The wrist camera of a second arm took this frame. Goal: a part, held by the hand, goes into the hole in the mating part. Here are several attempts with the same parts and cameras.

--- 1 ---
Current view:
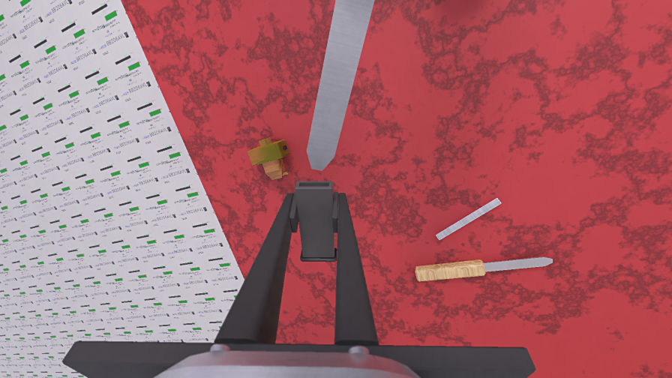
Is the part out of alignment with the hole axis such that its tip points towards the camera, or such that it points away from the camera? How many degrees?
2° away

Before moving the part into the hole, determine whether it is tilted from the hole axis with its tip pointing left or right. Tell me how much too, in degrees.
14° left

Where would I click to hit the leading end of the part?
(316,169)

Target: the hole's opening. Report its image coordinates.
(314,184)

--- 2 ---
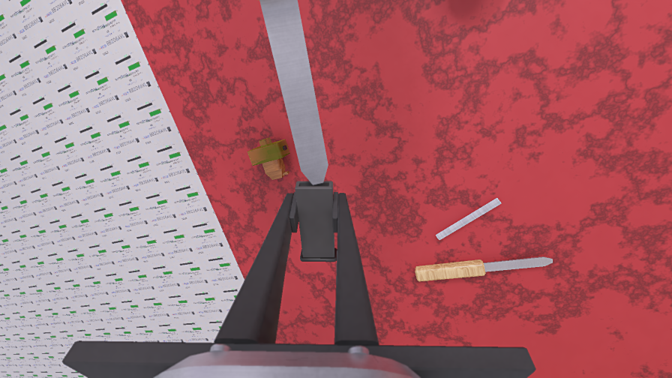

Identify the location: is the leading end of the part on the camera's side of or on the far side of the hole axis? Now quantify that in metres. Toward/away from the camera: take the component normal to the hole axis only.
0.002 m to the camera's side

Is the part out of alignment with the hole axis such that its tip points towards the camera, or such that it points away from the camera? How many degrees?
3° towards

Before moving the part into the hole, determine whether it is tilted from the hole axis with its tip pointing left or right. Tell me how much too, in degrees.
8° right

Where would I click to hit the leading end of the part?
(317,183)

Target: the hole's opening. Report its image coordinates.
(314,184)

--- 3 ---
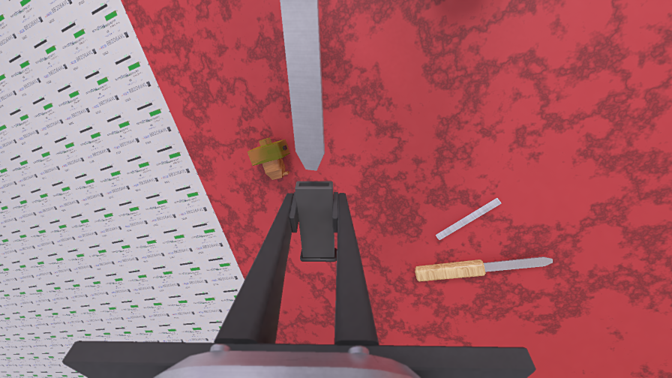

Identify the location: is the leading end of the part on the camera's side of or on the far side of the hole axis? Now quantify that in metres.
0.005 m to the camera's side

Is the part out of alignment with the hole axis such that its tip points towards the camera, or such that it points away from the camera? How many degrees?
0°

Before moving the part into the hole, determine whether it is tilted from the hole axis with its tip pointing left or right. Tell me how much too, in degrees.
0°

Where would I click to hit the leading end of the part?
(311,169)

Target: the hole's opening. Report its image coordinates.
(314,184)

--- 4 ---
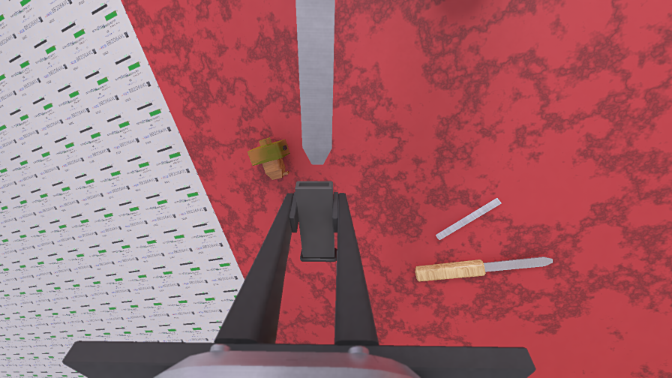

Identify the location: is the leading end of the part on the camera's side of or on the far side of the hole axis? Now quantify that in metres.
0.002 m to the camera's side

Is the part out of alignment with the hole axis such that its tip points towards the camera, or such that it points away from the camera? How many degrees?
3° away

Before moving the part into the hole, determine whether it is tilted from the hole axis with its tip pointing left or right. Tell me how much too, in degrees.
2° left

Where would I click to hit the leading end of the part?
(317,164)

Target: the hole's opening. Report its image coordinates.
(314,184)

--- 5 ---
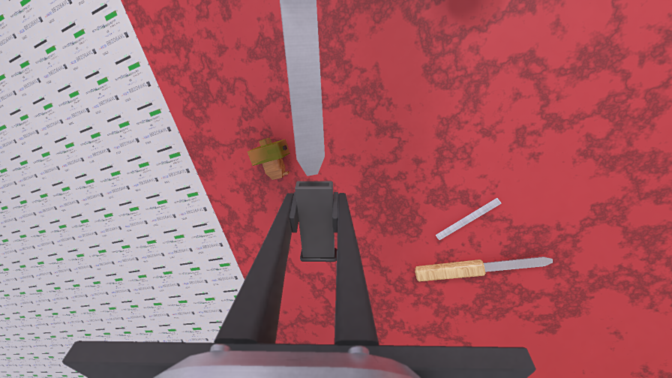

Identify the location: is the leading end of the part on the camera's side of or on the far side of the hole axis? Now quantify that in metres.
0.001 m to the camera's side

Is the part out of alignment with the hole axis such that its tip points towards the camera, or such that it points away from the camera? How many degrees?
4° towards

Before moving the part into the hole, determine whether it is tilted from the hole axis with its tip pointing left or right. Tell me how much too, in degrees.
0°

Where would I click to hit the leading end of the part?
(312,174)

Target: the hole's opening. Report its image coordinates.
(314,184)

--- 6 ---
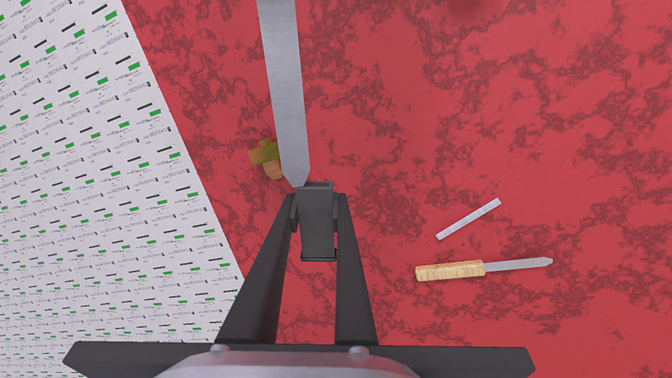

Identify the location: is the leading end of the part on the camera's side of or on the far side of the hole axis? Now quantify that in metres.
0.002 m to the camera's side

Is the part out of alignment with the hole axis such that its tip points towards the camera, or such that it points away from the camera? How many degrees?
1° towards

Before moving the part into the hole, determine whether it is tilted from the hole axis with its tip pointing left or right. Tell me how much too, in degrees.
1° right

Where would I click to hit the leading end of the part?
(298,186)

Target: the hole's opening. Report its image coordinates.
(314,184)

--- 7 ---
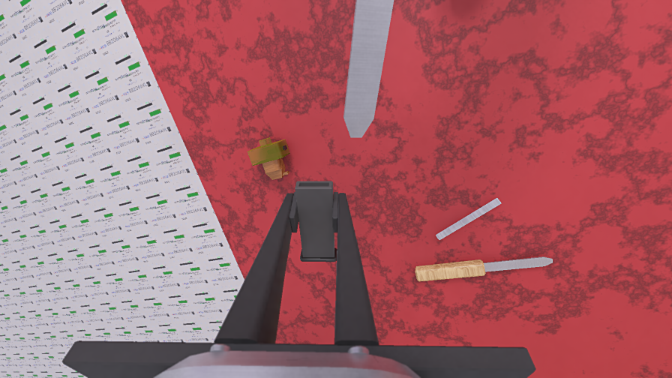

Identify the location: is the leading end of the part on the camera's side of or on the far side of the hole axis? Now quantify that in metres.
0.001 m to the camera's side

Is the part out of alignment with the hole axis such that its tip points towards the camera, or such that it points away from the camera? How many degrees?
2° away

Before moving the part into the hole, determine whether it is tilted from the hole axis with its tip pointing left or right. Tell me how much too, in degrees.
6° left

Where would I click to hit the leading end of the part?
(356,137)

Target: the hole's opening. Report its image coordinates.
(314,184)

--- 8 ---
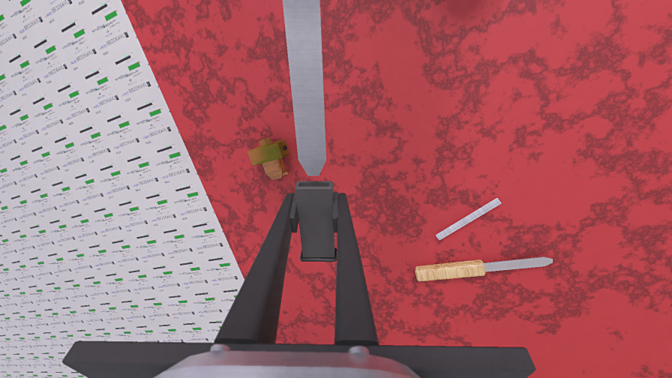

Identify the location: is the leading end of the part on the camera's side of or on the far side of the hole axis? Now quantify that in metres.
0.000 m

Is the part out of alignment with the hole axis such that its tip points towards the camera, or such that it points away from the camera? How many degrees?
0°

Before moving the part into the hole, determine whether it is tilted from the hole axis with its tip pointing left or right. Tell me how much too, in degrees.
0°

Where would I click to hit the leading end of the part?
(313,175)

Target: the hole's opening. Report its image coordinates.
(314,184)
